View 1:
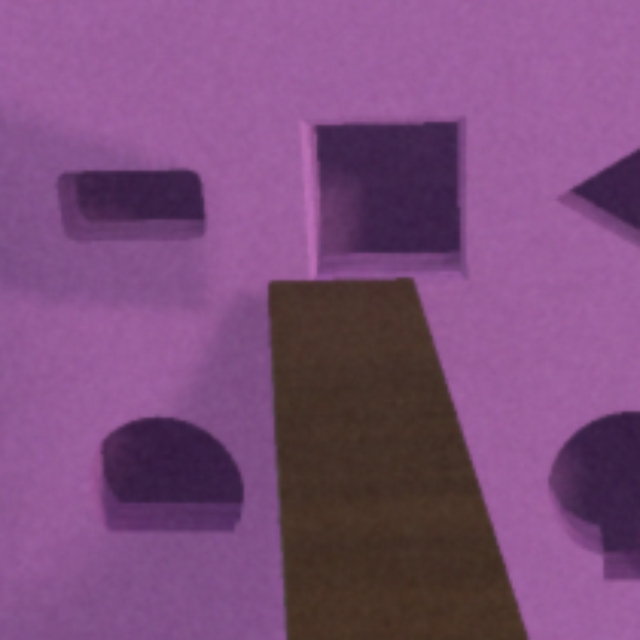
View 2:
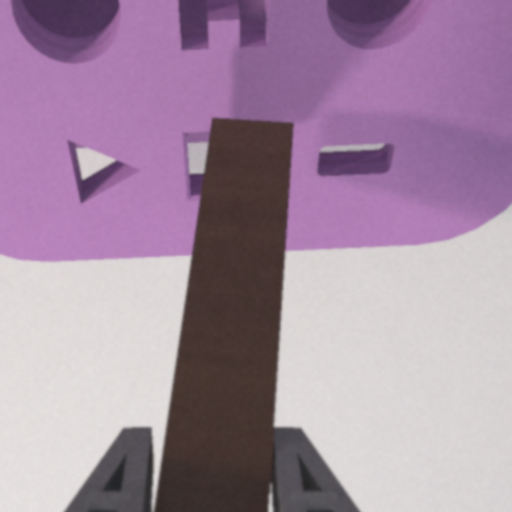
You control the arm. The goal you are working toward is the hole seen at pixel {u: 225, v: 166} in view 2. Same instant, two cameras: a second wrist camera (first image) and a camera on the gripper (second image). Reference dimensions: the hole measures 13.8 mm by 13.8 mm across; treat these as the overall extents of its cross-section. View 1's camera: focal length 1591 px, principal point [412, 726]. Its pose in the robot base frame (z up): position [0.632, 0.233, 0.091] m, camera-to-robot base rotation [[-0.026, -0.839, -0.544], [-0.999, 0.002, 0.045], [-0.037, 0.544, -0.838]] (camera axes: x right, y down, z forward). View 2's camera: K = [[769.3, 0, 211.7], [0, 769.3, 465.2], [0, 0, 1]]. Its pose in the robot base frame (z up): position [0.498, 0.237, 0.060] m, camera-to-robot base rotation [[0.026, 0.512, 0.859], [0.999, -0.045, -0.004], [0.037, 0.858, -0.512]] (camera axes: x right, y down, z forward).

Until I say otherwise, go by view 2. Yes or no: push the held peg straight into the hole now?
No. Swing the held peg's tail end 8° right, pivoting on its leading end. Move the held peg 4.6 mm left and 10.2 mm to the far side. Then push it straight in.
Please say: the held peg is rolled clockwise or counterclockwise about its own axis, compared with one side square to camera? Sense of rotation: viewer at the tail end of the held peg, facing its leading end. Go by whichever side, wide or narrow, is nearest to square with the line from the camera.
Counterclockwise
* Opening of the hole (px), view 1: [385, 201]
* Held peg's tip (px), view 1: [341, 349]
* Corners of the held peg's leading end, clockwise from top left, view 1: [267, 280], [413, 276], [412, 414], [273, 418]
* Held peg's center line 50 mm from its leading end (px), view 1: [385, 604]
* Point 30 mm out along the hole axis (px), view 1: [366, 305]
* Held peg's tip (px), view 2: [251, 153]
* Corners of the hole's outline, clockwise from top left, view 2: [186, 135], [264, 131], [261, 194], [190, 198]
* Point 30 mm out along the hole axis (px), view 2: [234, 285]
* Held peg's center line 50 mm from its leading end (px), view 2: [225, 398]
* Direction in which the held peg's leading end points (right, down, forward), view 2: [0.09, -0.86, 0.50]
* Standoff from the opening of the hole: 10.5 mm
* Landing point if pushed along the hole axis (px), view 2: [247, 114]
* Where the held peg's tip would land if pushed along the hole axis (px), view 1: [349, 311]
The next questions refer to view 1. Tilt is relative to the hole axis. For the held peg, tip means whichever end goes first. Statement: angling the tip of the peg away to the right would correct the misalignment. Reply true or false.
true
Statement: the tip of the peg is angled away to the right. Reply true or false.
false
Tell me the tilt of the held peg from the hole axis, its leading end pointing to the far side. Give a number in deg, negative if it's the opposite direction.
2
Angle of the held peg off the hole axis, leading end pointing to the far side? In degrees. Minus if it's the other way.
2
